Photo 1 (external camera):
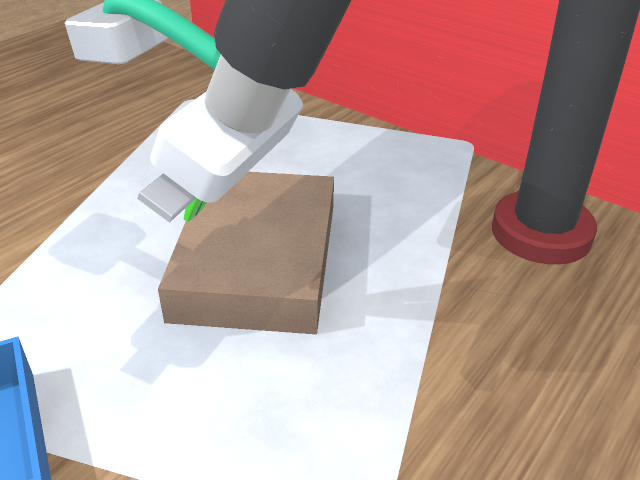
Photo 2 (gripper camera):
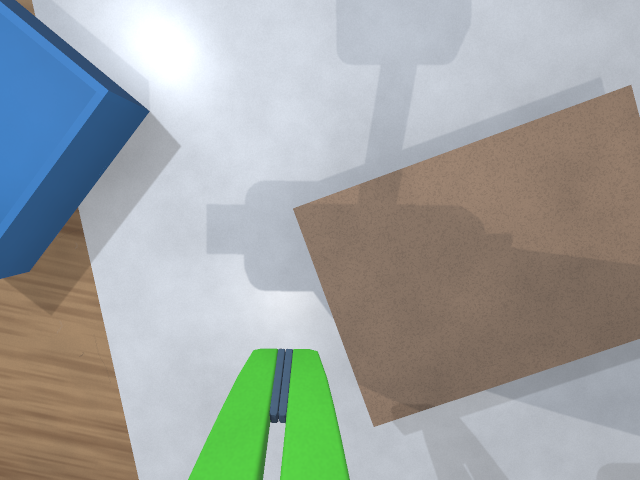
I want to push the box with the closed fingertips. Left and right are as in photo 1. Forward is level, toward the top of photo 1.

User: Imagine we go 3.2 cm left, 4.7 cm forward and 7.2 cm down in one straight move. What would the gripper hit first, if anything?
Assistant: Nothing
